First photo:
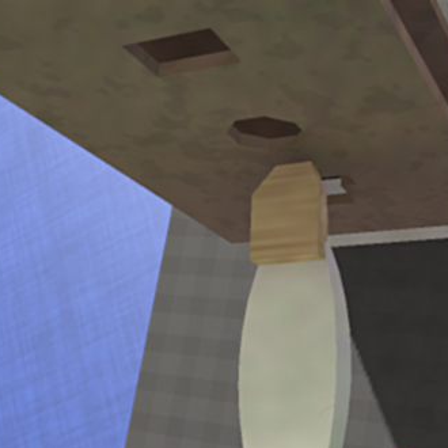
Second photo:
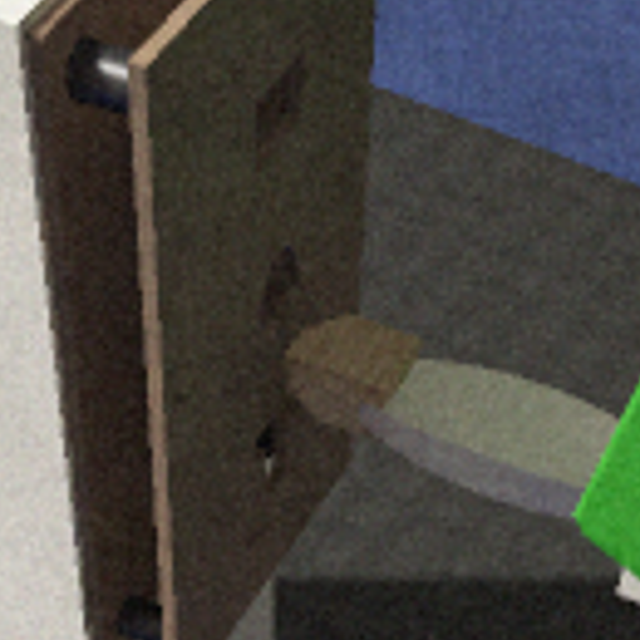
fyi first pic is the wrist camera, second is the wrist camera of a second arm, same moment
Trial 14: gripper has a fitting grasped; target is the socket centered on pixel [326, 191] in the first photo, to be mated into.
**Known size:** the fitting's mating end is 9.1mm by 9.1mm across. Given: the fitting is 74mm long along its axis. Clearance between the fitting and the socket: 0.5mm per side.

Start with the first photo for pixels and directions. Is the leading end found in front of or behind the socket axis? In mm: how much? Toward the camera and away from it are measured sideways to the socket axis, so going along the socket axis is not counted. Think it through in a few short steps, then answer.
The first photo: leading end at [300, 170], socket at [326, 191]
The second photo: leading end at [293, 361], socket at [276, 448]
Let g be the gap along the axis, d the offset away from the first photo's camera, and s the offset to the right in the first photo
s ≈ -3.7 mm
In the first photo it looks -2.6 mm out along the axis: 0.93 g + 0.36 d + 0.01 s = -2.6
In the second photo it looks -9.0 mm across the axis (down is positive): 0.94 d - 0.33 s = -9.0
Solving: g = 1.5 mm, d = -10.9 mm
Answer: 10.9 mm in front
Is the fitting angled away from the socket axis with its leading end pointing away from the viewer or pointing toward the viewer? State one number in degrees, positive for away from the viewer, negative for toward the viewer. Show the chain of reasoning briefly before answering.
Leading end at [300, 170]
30 mm back along its center line: [293, 402]
If it were straight, that would be at [287, 401]
The difference has a component of 0.9 px away from the viewer
At about 1.01 px/mm, that's 0.9 / 1.01 = 0.9 mm
Its tail end leans asin(0.9 / 30) = 2° that way, so its leading end points toward the viewer
Answer: -2
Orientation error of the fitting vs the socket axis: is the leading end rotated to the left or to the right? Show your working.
Leading end at [300, 170]
30 mm back along its center line: [293, 402]
If it were straight, that would be at [287, 401]
The difference has a component of 6.4 px to the right
At about 8.19 px/mm, that's 6.4 / 8.19 = 0.8 mm
Its tail end leans asin(0.8 / 30) = 2° that way, so its leading end points to the left
Answer: Left
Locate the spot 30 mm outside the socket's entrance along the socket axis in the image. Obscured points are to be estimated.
[315, 402]
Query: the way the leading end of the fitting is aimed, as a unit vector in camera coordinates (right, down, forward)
[0.03, -0.98, 0.18]
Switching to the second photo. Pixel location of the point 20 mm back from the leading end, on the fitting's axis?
[461, 421]
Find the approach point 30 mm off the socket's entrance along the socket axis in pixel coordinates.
[518, 531]
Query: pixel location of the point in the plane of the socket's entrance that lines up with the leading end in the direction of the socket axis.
[281, 357]
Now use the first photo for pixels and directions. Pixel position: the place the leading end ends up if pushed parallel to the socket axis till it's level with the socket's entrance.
[301, 160]
